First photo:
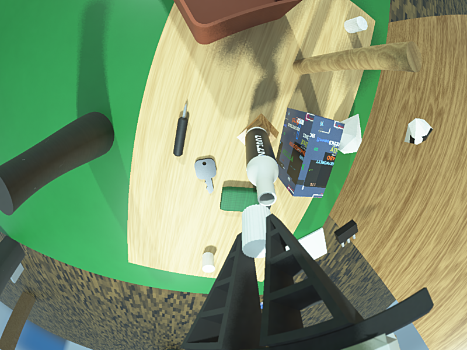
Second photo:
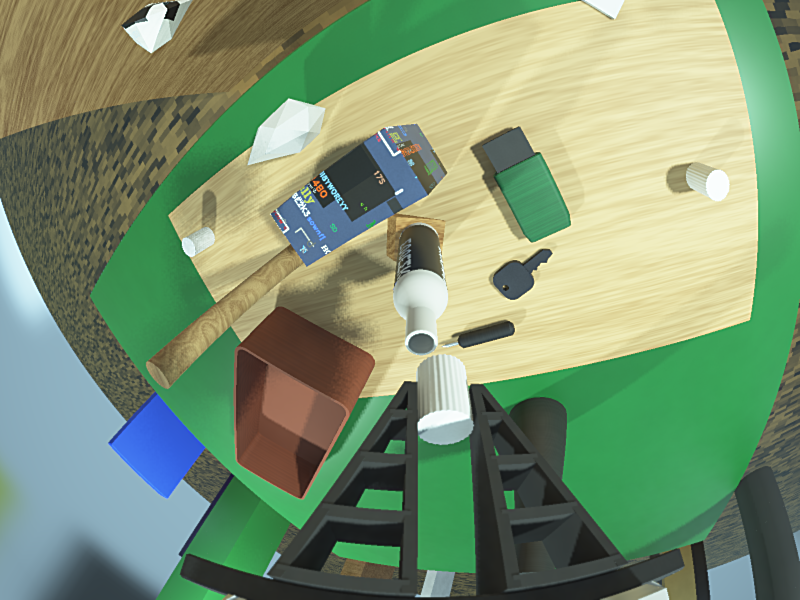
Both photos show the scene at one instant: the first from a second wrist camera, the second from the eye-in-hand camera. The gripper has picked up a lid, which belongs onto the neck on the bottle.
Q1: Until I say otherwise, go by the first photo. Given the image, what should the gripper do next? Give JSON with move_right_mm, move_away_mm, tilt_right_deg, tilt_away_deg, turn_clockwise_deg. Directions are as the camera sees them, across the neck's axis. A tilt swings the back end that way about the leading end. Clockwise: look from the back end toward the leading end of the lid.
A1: {"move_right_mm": 7.3, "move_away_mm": -1.2, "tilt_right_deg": -1, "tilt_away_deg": -1, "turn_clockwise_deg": 0}
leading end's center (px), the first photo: (256, 215)
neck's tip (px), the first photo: (267, 199)
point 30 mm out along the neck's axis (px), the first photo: (272, 239)
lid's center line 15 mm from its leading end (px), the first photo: (258, 236)
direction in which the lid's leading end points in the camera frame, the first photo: [0.02, -0.57, 0.82]
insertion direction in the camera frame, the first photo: [0.03, -0.55, 0.83]
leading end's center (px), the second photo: (440, 372)
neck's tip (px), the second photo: (421, 343)
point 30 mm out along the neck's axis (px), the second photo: (422, 410)
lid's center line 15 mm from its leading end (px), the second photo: (443, 407)
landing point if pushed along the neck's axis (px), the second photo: (439, 351)
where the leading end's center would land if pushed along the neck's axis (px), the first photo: (255, 202)
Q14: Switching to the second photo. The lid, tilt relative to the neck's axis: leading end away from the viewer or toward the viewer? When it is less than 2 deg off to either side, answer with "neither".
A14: neither
